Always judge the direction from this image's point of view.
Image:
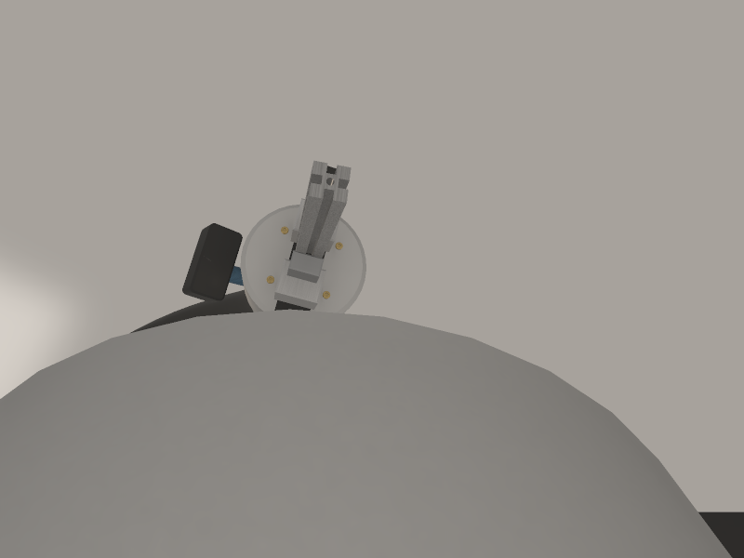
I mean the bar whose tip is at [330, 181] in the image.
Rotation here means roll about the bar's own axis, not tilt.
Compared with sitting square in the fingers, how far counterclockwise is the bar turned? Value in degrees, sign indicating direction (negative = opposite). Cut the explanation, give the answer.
7
